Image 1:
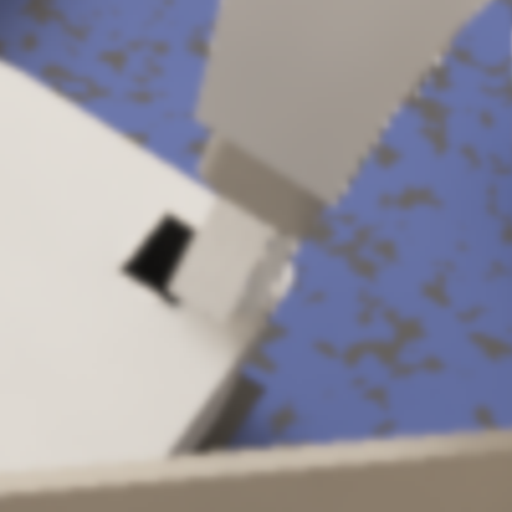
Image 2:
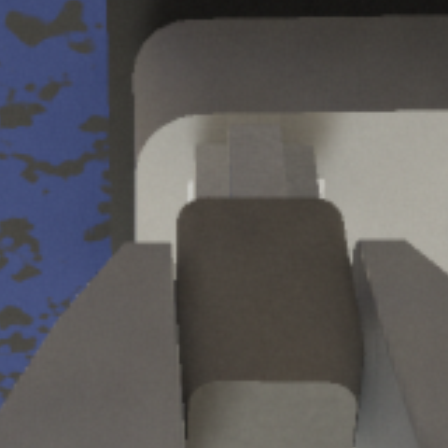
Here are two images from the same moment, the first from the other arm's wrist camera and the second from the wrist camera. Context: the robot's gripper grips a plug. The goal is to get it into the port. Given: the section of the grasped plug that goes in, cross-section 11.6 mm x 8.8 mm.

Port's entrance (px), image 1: (170, 258)
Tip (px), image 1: (217, 280)
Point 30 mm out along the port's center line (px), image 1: (274, 47)
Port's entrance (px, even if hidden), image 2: (254, 216)
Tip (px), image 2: (252, 172)
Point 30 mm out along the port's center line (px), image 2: (282, 400)
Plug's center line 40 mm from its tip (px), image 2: (269, 431)
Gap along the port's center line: 0.4 mm
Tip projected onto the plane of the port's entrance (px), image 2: (251, 170)
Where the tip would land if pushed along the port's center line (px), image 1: (216, 283)
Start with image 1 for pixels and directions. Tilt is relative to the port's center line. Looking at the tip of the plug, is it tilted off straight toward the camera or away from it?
Toward
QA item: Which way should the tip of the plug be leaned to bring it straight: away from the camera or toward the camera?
The tip should be leaned 2° away from the camera.
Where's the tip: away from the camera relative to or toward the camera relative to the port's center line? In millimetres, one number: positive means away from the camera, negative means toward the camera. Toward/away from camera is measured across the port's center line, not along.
-0.2
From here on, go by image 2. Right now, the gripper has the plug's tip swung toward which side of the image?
Right
